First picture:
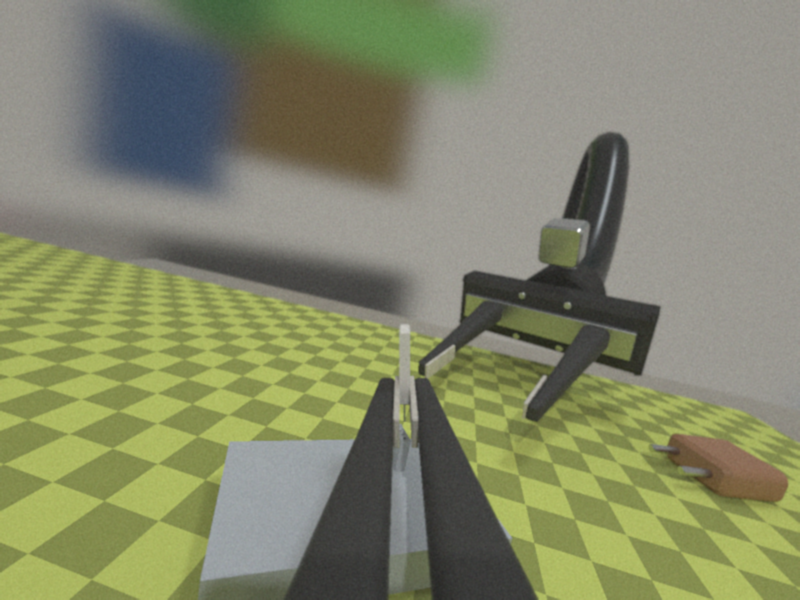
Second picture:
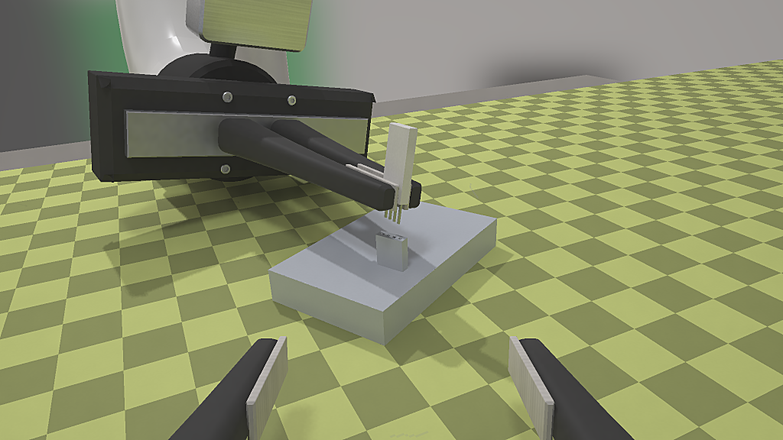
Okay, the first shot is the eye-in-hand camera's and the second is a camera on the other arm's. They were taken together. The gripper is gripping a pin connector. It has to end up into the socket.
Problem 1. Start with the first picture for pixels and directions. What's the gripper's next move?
Swing the pin connector's top 11° right, pivoting on its lower end. Roll it 19° counterclockwise, as seen from its top. Move the pin connector 1 mm closer to the camera. Then guide it straight in.
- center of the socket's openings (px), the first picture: (401, 432)
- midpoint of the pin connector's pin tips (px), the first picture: (404, 416)
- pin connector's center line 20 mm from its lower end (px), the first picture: (404, 365)
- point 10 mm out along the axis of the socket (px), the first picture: (406, 407)
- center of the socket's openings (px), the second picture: (391, 236)
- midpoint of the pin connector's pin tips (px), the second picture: (391, 220)
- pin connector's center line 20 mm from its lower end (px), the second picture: (398, 165)
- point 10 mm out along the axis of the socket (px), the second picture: (390, 210)
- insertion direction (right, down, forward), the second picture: [0.04, 0.91, 0.41]
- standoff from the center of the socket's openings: 6 mm
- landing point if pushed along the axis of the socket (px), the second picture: (392, 236)
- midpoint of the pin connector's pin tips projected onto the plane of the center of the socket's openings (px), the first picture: (401, 431)

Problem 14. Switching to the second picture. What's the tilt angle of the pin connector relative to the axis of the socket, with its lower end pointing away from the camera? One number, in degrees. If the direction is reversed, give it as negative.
-7

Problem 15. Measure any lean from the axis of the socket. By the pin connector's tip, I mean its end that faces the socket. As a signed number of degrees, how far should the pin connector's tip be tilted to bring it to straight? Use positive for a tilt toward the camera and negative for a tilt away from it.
-7°
